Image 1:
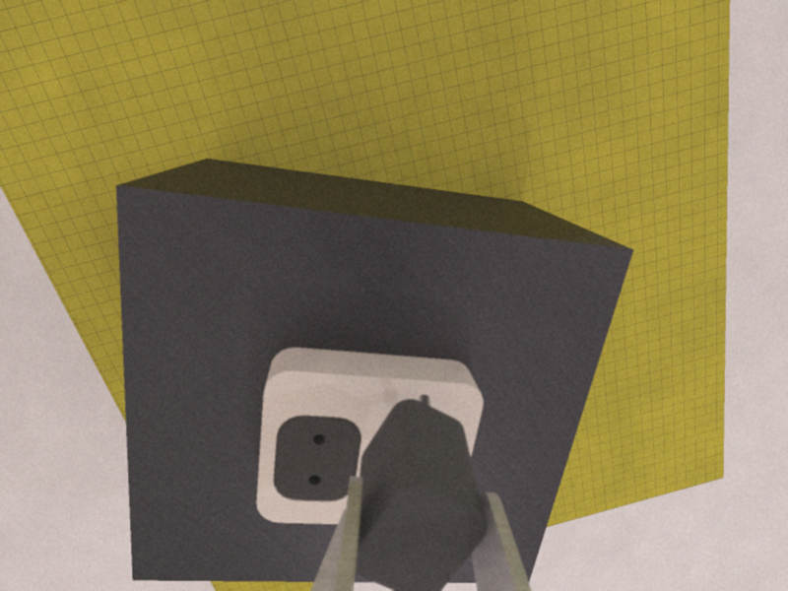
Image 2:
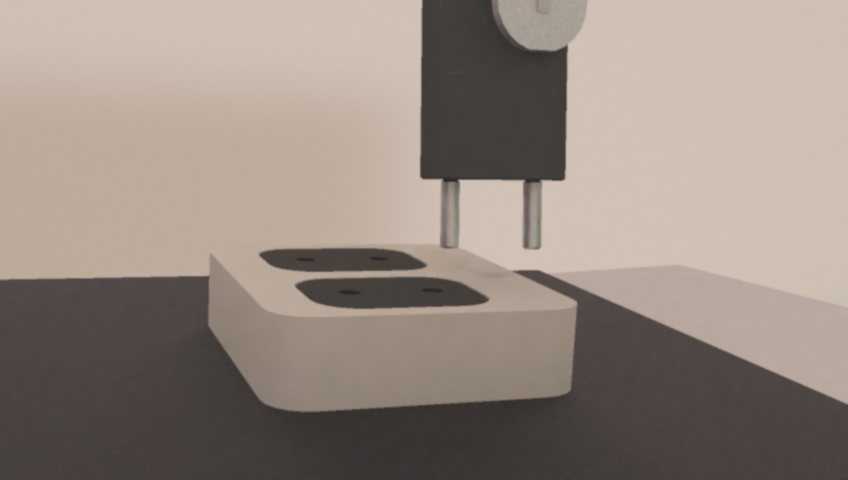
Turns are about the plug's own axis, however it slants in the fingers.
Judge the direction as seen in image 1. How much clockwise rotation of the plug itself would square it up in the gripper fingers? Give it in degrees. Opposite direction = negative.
-21.4
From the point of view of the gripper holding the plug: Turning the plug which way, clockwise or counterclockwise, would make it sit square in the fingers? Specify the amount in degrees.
counterclockwise, 21.4°
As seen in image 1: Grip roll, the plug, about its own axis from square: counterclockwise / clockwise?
clockwise
